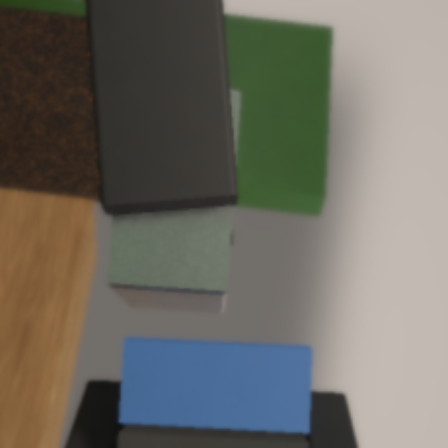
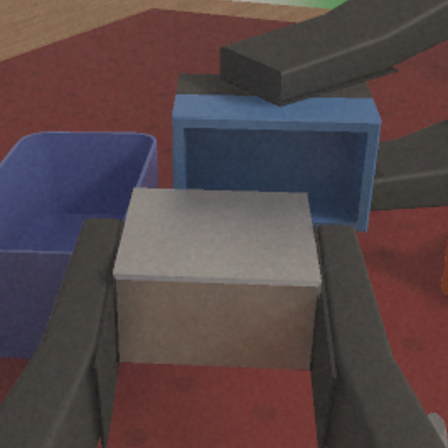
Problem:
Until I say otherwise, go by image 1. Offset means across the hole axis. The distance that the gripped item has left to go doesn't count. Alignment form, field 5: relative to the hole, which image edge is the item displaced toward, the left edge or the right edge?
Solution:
Left edge
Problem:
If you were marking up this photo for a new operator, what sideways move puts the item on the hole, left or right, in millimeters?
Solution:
Right, 7.4 mm
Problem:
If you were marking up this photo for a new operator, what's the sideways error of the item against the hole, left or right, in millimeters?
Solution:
Left, 7.4 mm
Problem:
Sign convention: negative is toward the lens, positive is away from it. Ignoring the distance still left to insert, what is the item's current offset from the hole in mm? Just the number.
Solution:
10.3
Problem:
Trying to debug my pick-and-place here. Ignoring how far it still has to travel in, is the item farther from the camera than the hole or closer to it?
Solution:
Farther
